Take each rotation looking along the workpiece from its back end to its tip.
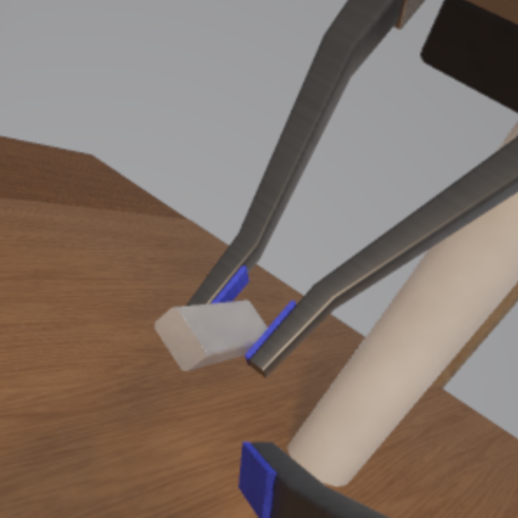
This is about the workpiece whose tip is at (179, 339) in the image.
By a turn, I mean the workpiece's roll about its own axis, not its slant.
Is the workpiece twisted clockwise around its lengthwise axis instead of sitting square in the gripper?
No

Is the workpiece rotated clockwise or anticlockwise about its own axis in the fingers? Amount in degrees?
Anticlockwise, 18°

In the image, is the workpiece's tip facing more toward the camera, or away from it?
Toward
